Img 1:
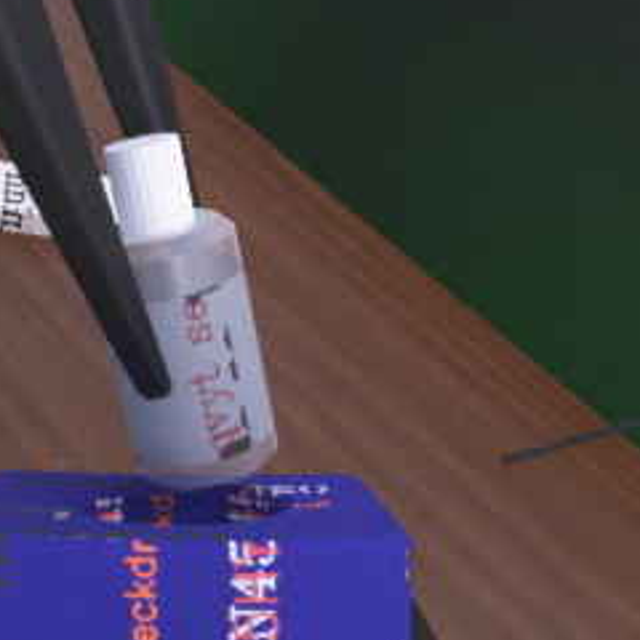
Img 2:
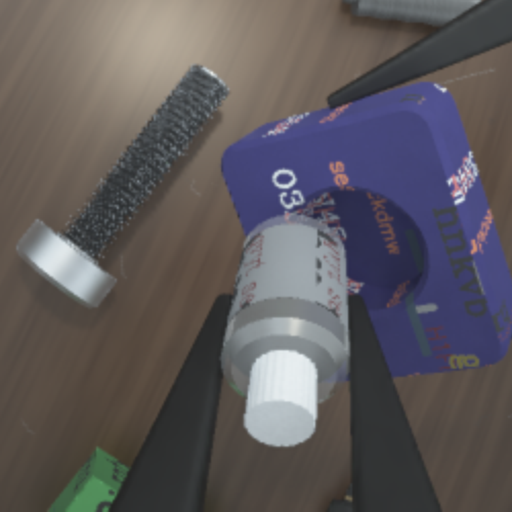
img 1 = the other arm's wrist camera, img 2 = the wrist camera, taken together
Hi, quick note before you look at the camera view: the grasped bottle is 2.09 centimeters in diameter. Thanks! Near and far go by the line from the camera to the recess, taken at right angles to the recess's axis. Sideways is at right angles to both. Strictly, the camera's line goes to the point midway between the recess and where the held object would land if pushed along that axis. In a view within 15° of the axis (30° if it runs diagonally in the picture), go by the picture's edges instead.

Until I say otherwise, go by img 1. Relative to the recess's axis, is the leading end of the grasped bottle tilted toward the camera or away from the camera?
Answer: Away
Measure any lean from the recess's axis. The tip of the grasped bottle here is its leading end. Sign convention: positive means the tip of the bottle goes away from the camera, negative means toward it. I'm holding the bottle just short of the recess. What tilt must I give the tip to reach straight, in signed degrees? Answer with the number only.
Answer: -19
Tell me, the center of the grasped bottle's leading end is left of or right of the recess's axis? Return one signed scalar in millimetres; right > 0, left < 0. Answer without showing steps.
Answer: 4.3
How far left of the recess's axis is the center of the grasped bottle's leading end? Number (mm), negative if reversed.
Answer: -4.3
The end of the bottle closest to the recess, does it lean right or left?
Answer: It leans right.
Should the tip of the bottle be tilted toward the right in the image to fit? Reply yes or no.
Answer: no
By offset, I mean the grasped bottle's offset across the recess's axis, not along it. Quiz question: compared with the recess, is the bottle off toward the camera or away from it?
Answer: Away from it
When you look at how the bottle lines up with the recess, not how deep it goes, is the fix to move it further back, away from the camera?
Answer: No
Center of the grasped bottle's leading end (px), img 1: [210, 464]
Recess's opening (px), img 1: [180, 501]
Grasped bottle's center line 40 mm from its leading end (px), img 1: [154, 211]
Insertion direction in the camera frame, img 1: [0.00, 0.98, -0.20]
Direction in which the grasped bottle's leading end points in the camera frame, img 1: [0.19, 0.97, 0.13]
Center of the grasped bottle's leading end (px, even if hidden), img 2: [293, 253]
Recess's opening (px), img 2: [354, 255]
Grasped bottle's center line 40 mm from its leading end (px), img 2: [283, 381]
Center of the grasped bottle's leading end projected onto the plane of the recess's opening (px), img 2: [301, 245]
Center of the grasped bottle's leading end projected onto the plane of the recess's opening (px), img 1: [210, 488]
